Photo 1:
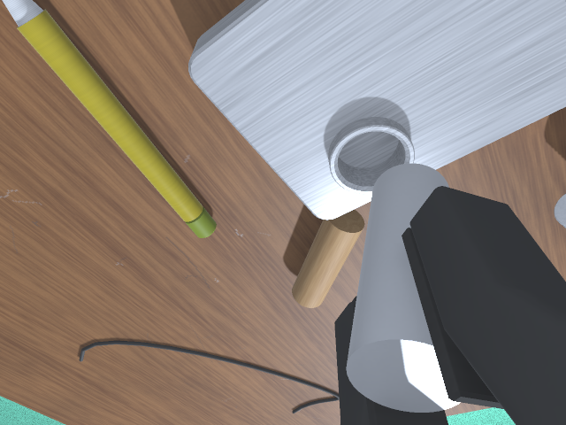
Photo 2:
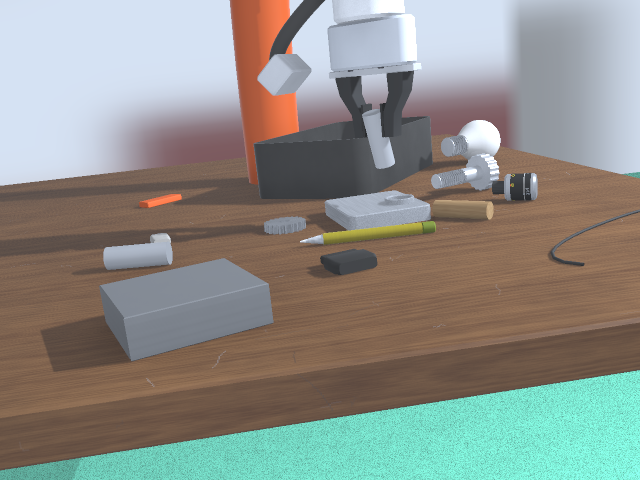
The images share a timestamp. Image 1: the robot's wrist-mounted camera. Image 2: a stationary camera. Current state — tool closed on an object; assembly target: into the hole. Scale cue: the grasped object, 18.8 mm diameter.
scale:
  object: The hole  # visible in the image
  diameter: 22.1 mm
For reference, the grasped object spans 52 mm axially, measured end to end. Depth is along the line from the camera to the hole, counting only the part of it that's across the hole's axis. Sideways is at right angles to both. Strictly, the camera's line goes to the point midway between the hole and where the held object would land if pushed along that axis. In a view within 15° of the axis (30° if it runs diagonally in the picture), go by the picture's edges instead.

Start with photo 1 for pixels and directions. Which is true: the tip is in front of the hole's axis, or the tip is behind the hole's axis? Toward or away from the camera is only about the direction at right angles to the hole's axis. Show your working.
Photo 1: tip at [410, 195], hole at [371, 162]
Photo 2: tip at [385, 164], hole at [399, 196]
Let g be the gap along the axis, d the offset away from photo 1's camera, and s the offset to the right in photo 1
s ≈ 7.5 mm
In photo 1 it looks 10.6 mm out along the axis: 0.61 g + 0.79 d - 0.03 s = 10.6
In photo 2 it looks 31.5 mm out along the axis: 0.98 g + 0.02 d + 0.19 s = 31.5
Solving: g = 30.9 mm, d = -10.2 mm
So: in front
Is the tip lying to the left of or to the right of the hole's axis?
right
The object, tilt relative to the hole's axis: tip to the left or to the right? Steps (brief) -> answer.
Tip at [410, 195]
50 mm back along its center line: [406, 368]
If it were straight, that would be at [476, 392]
The difference has a component of 59.9 px to the left
At about 6.38 px/mm, that's 59.9 / 6.38 = 9.4 mm
Its back end leans asin(9.4 / 50) = 11° that way, so its tip points to the right
So: right
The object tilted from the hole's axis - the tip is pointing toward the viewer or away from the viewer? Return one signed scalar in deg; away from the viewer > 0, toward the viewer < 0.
+11
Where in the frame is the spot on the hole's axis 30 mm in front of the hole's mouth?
[388, 227]
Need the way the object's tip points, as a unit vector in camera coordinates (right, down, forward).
[0.25, -0.58, 0.78]
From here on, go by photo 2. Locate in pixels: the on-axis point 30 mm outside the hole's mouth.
[396, 165]
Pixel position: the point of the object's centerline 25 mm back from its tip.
[379, 139]
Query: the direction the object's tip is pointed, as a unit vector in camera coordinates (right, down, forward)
[0.28, 0.87, 0.41]
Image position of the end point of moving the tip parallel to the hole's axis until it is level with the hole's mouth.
[387, 196]
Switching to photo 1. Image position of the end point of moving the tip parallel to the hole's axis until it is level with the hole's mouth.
[388, 130]
